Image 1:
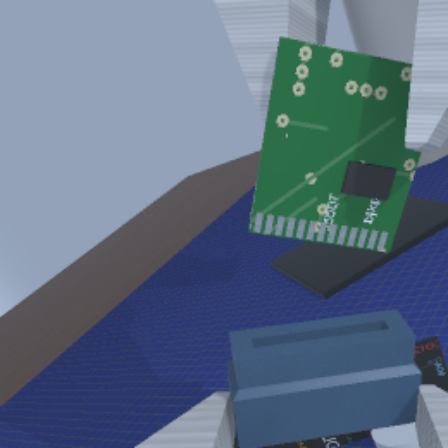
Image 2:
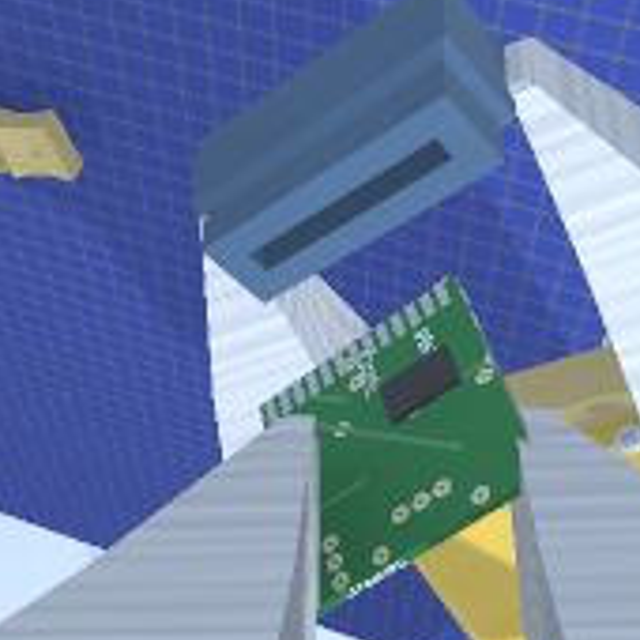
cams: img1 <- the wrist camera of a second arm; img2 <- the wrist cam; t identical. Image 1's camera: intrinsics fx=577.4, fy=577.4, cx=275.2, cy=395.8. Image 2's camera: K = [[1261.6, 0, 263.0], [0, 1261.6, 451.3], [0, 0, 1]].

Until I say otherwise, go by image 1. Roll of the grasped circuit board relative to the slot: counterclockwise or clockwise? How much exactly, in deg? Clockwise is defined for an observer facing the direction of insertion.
clockwise, 4°
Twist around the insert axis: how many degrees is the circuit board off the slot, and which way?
4°, clockwise
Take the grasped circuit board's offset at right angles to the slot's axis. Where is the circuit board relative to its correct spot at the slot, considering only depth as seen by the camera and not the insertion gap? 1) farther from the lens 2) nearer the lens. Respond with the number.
2
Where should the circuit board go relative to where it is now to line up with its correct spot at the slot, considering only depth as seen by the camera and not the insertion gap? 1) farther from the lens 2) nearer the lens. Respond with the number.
1
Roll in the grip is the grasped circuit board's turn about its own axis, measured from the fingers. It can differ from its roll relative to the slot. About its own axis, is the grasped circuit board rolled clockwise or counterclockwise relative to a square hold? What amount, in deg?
counterclockwise, 31°
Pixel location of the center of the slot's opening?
[320, 333]
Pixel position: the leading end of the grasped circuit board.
[319, 241]
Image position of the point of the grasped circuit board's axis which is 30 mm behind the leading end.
[362, 63]
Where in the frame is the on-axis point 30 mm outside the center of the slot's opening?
[317, 192]
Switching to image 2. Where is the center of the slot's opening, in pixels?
[346, 208]
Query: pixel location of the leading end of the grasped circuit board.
[356, 345]
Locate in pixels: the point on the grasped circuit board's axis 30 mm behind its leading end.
[422, 537]
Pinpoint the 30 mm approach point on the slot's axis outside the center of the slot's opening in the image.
[344, 389]
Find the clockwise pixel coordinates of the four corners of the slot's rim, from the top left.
[248, 254], [436, 138], [454, 158], [266, 271]
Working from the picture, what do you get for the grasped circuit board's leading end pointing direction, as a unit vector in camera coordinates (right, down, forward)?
[-0.17, -0.69, 0.70]
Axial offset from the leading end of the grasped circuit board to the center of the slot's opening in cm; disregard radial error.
2.2 cm
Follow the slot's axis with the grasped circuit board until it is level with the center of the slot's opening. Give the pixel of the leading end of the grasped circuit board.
[356, 219]
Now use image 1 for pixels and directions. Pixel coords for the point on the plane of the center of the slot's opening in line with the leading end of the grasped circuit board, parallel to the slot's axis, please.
[321, 339]
